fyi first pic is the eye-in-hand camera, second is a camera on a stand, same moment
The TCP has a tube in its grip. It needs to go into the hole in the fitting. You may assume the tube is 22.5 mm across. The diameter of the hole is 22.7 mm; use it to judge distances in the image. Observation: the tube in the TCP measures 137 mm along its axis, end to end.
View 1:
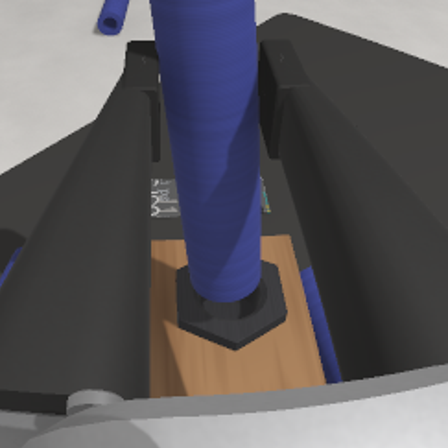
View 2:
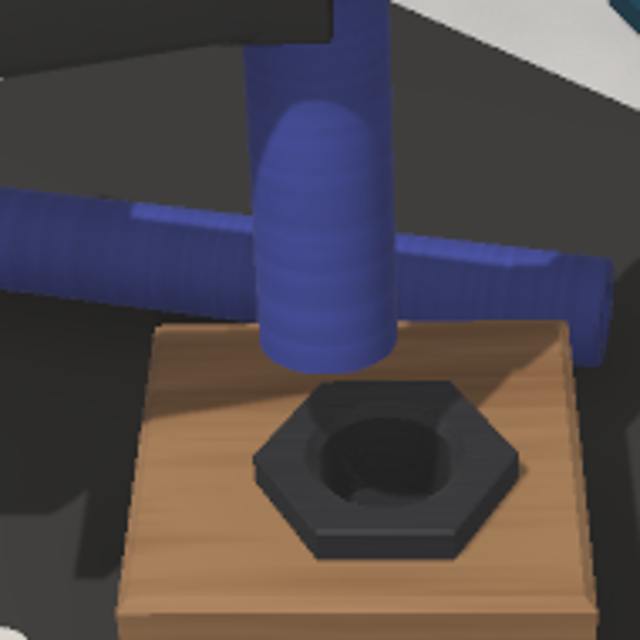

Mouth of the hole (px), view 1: (230, 290)
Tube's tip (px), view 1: (225, 273)
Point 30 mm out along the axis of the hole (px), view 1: (236, 235)
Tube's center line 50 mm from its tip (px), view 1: (216, 154)
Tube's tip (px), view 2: (328, 336)
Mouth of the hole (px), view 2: (385, 452)
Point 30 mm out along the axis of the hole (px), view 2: (380, 309)
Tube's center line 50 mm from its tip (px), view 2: (316, 58)
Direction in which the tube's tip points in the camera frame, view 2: [0.06, 0.88, 0.48]
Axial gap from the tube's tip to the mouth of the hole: 21.5 mm
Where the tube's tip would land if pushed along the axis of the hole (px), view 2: (333, 437)
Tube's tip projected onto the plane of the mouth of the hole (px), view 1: (221, 311)
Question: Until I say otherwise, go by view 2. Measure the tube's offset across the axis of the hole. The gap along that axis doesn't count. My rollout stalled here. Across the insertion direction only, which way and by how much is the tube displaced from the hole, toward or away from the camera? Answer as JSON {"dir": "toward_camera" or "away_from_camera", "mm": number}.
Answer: {"dir": "away_from_camera", "mm": 4.4}
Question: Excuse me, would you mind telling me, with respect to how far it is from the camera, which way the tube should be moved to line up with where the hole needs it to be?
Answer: Nearer the camera
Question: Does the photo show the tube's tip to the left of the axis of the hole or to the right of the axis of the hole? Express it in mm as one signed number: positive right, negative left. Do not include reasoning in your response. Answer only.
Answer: -8.5
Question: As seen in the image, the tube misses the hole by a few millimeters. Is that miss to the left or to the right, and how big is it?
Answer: To the left, 8.5 mm
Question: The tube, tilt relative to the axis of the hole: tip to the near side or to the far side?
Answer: Near side
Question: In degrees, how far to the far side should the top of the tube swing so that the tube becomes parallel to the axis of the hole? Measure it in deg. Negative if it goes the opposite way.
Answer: -6
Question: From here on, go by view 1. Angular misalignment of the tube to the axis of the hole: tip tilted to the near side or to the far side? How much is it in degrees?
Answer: Far side, 1 degree
